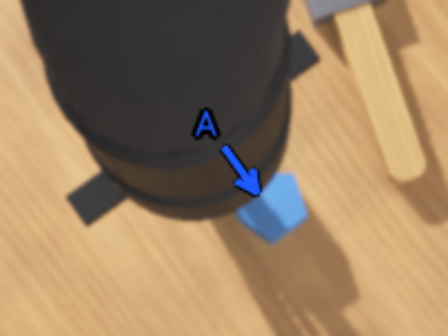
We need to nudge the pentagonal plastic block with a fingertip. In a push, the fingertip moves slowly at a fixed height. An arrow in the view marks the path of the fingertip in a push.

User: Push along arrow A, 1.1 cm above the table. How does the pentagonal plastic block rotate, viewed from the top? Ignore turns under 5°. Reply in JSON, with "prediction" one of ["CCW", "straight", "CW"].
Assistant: {"prediction": "straight"}
